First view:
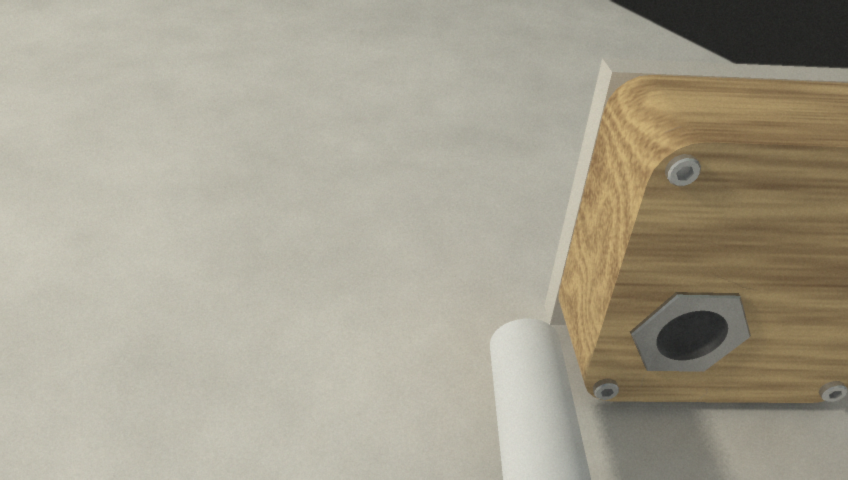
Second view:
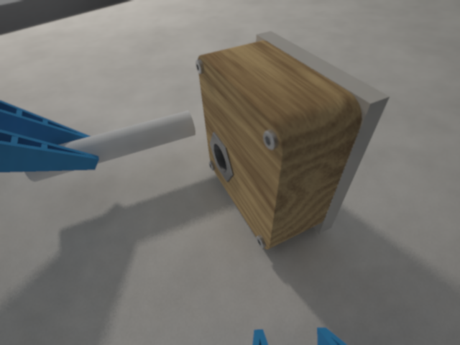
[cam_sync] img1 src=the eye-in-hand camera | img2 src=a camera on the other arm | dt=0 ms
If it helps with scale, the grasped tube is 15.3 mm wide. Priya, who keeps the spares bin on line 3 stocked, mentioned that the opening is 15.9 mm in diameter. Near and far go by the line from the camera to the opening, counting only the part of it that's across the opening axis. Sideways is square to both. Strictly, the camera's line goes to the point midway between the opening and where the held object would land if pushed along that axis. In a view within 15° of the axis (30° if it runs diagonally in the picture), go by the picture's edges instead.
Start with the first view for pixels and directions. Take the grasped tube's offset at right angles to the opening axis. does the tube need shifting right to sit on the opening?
yes
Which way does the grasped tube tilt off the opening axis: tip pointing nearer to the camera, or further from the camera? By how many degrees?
Further, 1 degree
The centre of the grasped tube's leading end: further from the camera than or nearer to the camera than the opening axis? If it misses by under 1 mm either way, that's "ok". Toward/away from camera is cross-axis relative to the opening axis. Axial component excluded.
Nearer
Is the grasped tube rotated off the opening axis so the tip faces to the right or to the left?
Right
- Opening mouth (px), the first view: (692, 336)
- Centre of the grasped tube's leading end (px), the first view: (524, 343)
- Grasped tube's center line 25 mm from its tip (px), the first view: (540, 441)
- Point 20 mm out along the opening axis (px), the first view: (729, 409)
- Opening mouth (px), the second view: (219, 158)
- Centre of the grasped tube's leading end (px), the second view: (191, 123)
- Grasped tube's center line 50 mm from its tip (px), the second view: (106, 146)
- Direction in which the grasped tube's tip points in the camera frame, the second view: [0.91, -0.31, 0.25]
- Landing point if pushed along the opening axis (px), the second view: (193, 122)
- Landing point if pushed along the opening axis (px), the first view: (523, 338)
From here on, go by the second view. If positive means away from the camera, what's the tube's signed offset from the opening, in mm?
+30.0 mm
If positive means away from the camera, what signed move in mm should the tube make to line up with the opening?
-30.0 mm
